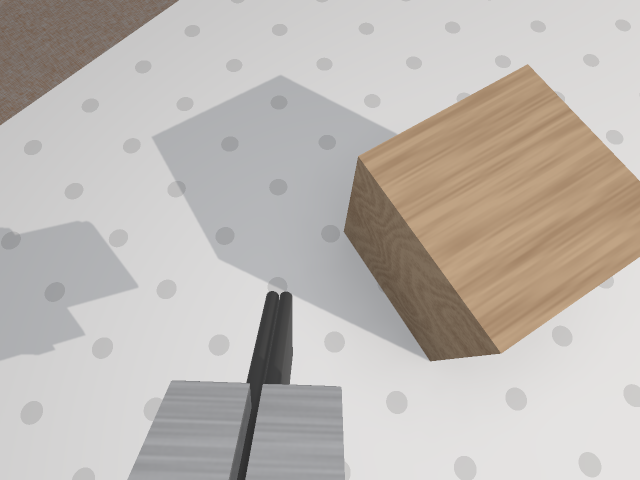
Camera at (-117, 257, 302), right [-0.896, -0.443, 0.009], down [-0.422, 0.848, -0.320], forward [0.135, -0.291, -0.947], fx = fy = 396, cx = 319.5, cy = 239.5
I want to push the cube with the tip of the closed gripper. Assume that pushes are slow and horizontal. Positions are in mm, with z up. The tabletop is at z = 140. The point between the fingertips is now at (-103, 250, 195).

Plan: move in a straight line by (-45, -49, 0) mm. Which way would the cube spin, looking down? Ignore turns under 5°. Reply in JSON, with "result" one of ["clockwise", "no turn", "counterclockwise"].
{"result": "counterclockwise"}
